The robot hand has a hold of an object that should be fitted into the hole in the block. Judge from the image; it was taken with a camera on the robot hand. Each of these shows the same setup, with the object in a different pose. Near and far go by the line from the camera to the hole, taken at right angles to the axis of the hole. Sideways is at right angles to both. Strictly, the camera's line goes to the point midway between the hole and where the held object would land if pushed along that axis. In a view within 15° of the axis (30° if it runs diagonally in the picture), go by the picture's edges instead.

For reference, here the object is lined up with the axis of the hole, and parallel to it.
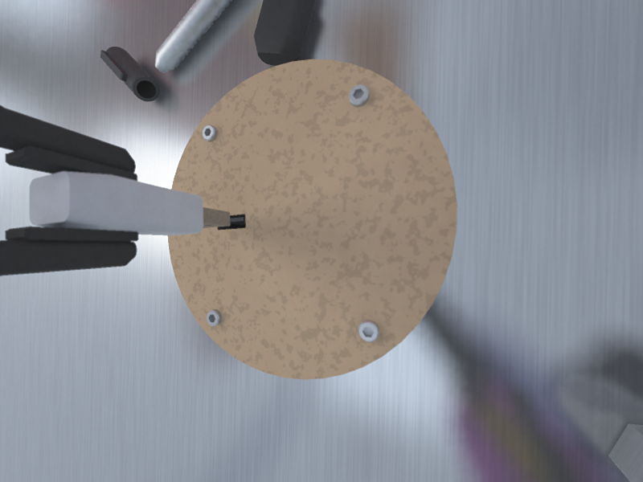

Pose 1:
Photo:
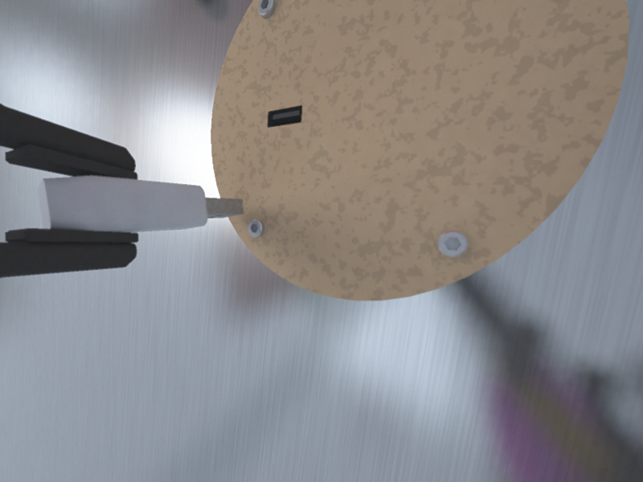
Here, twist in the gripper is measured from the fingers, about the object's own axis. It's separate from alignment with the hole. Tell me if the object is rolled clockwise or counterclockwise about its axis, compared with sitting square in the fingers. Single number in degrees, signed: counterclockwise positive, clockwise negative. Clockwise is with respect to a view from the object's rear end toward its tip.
0

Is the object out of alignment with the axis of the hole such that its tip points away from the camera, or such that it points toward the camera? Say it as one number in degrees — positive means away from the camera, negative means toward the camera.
-8

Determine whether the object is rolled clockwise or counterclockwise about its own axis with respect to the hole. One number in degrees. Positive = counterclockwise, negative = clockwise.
8

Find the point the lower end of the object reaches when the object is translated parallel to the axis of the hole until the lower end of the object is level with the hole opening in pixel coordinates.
(244, 210)

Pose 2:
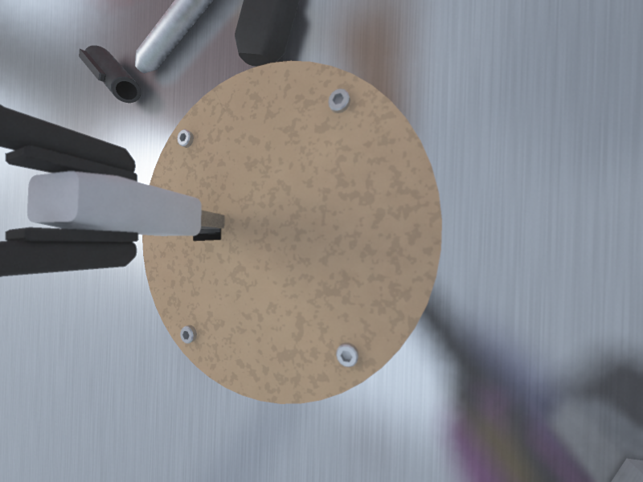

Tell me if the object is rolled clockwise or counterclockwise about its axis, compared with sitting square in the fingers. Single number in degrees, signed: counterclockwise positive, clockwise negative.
-2

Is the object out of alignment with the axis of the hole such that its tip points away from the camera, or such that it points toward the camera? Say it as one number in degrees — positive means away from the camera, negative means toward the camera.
5

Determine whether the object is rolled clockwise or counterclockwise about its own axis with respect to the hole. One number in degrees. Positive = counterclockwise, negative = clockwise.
-2

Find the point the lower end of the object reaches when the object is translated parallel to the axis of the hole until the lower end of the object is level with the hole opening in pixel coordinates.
(211, 222)

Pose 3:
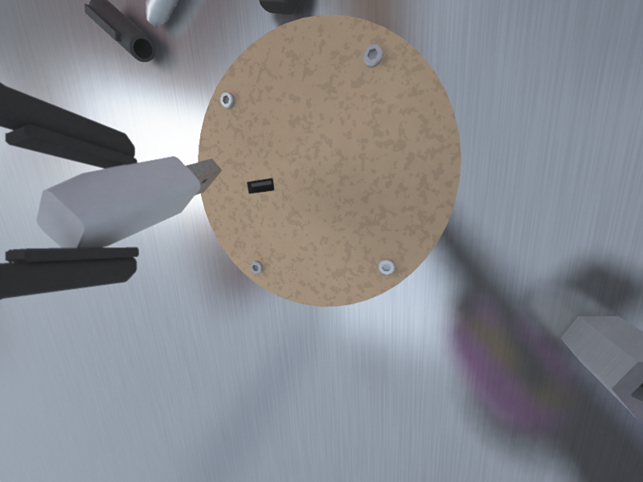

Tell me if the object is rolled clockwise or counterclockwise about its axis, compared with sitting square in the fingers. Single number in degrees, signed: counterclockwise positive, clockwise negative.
29

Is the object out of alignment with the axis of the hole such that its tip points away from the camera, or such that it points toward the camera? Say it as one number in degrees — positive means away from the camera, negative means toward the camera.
2

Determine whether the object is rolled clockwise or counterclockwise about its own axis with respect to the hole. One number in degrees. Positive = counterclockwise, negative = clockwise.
29

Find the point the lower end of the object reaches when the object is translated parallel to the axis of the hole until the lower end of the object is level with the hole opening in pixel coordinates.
(251, 177)

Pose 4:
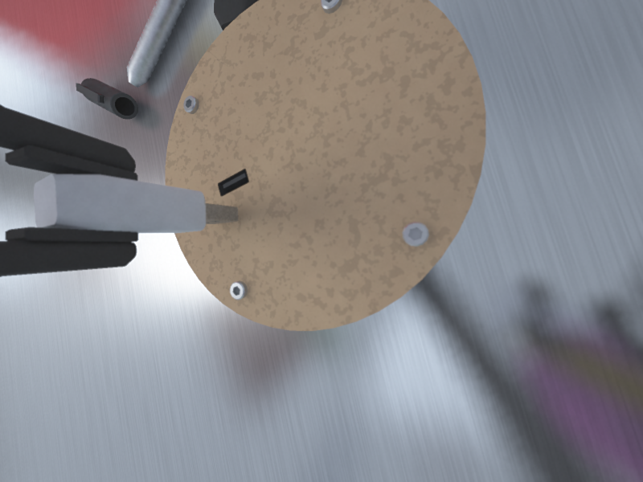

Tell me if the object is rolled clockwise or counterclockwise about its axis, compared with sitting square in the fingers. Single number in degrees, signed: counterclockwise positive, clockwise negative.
0

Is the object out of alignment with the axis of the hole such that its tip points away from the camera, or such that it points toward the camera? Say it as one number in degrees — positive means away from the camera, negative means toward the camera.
-7

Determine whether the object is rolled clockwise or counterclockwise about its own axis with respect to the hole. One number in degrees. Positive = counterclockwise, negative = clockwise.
-16

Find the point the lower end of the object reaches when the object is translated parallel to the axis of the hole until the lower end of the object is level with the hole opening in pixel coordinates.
(230, 216)

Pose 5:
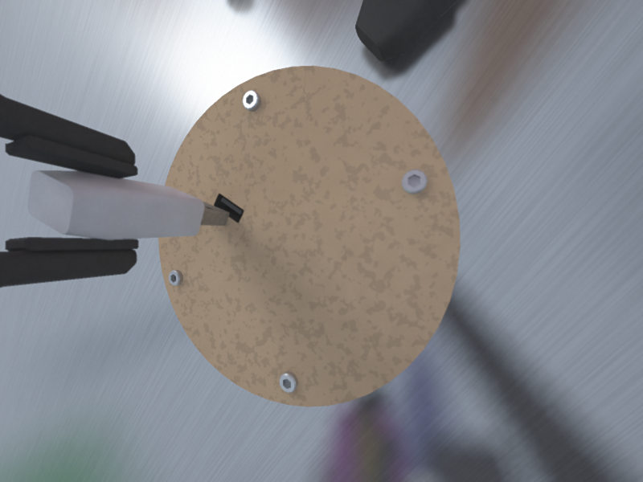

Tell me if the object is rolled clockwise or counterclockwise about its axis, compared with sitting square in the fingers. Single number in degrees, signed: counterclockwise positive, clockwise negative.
-24

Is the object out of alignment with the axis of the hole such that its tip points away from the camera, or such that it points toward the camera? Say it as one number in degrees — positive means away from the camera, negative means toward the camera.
3

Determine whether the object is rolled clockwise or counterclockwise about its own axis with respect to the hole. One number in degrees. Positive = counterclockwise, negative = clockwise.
10

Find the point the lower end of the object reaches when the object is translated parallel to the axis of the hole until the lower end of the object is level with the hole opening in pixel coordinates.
(220, 213)

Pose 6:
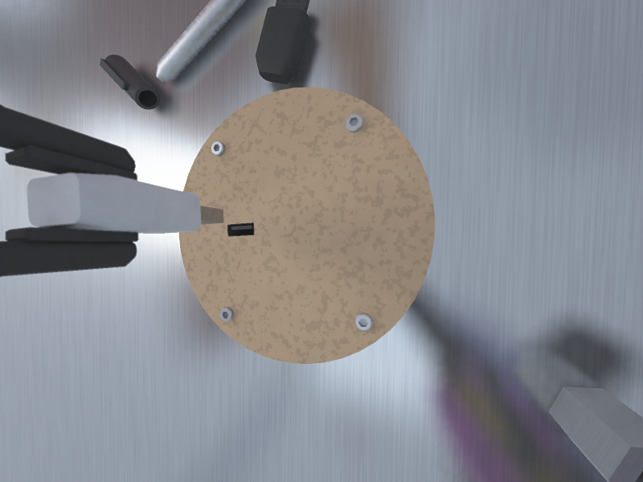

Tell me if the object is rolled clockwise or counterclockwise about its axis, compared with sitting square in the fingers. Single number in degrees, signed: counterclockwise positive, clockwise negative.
0

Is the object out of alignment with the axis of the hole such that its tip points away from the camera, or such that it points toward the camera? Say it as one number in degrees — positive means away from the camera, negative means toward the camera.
3

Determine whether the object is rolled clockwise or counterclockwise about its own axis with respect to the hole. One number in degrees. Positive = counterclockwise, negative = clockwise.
0

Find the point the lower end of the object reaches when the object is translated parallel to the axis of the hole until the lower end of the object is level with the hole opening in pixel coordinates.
(240, 220)

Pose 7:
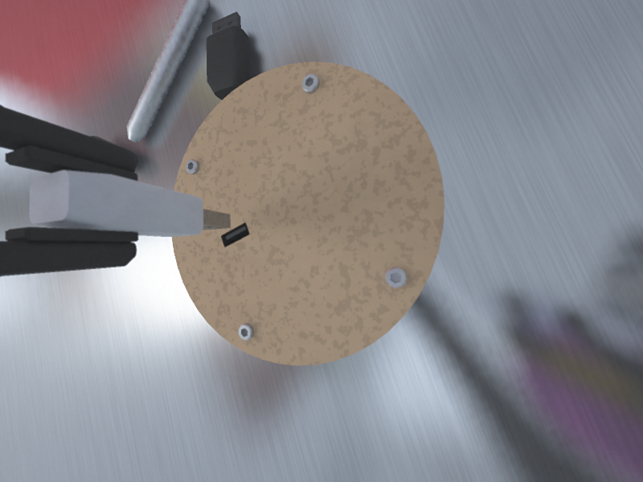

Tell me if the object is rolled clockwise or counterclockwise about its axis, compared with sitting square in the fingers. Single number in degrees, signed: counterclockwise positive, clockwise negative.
0

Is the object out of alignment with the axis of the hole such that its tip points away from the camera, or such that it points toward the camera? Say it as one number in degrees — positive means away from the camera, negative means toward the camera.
0

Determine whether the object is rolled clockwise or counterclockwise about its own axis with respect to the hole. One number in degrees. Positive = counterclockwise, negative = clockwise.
-21

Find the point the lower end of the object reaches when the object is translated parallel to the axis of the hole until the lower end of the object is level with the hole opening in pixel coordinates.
(237, 225)
